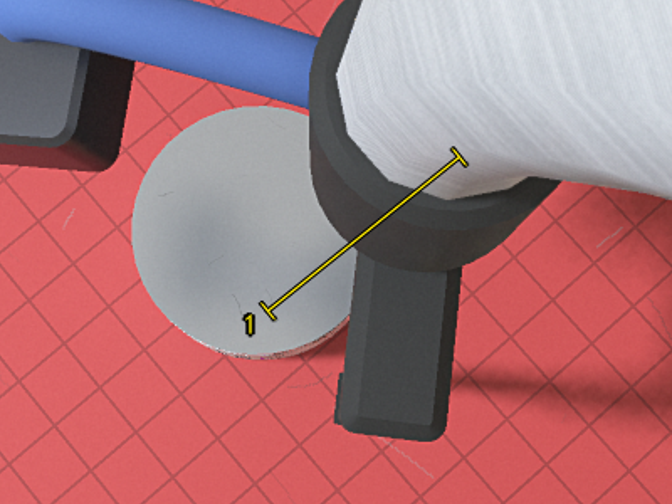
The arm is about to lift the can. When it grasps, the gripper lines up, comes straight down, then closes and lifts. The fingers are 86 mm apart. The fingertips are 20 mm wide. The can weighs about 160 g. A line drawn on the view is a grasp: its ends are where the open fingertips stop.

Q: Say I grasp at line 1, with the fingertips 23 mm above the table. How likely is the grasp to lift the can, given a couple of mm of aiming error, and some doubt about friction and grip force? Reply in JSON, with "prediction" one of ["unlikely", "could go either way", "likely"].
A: {"prediction": "unlikely"}
